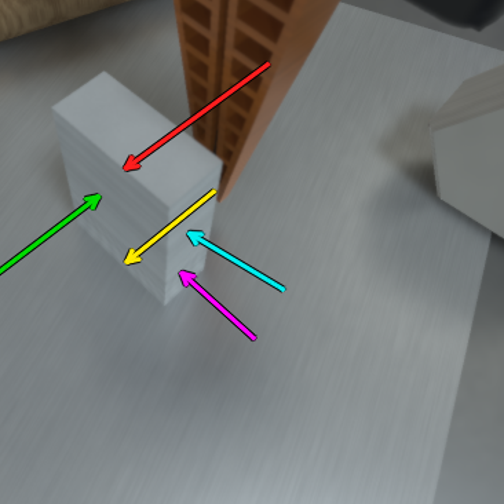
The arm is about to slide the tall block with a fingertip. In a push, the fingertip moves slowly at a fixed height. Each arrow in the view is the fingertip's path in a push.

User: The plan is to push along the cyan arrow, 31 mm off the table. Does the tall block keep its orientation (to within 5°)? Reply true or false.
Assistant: true
